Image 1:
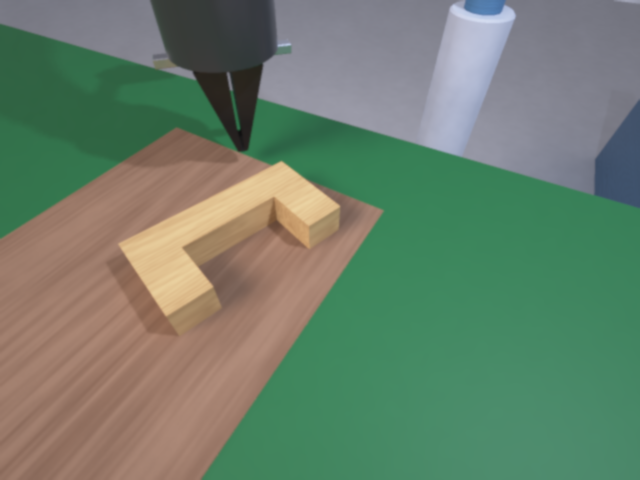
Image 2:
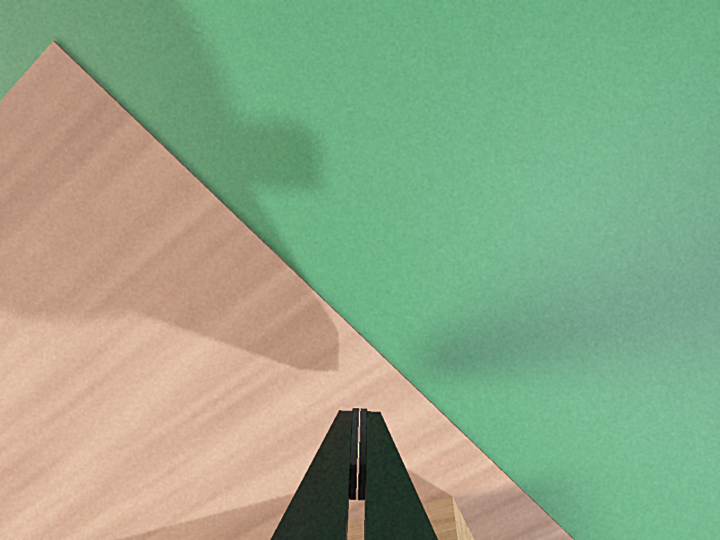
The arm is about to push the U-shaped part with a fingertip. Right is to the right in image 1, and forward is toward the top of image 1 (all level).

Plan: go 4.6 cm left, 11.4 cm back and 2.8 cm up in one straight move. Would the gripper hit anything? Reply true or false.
false
